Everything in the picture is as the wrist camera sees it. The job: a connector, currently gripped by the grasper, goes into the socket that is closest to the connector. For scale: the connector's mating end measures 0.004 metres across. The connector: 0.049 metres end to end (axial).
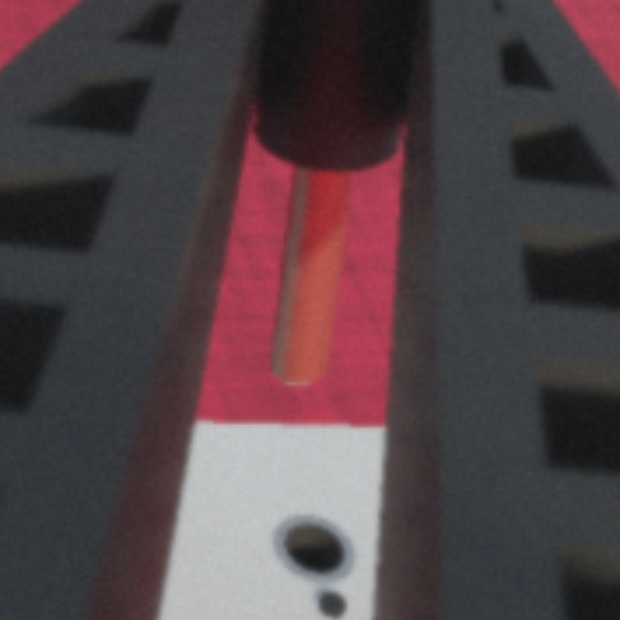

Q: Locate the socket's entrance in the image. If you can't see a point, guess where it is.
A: [314, 548]
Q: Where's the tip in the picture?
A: [297, 373]
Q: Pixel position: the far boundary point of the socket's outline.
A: [322, 527]
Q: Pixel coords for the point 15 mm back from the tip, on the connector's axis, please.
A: [322, 175]
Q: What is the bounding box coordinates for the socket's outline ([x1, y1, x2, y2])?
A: [284, 524, 344, 574]
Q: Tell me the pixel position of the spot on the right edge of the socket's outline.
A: [343, 561]
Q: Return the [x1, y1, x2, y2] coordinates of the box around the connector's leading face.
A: [276, 360, 317, 385]
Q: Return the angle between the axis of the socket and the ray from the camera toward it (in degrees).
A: 47
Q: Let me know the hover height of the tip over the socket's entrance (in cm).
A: 1.49
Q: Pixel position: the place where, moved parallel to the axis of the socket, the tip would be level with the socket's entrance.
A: [234, 536]
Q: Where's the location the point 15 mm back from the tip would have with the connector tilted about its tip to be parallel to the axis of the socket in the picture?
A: [365, 196]
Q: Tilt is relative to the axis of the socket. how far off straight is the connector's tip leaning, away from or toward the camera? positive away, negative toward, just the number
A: -3°
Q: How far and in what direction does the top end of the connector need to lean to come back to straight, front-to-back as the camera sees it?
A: 3° toward the camera
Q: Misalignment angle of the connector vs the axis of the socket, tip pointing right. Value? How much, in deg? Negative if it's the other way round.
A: 12
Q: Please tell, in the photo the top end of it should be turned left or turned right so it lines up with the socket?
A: right
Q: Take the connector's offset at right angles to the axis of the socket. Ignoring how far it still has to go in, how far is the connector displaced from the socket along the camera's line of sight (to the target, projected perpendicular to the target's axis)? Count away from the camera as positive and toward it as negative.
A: -1.9 mm
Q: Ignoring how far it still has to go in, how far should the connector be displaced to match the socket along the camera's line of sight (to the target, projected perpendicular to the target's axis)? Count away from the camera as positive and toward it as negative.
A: +1.9 mm
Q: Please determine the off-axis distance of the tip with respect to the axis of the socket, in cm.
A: 0.59
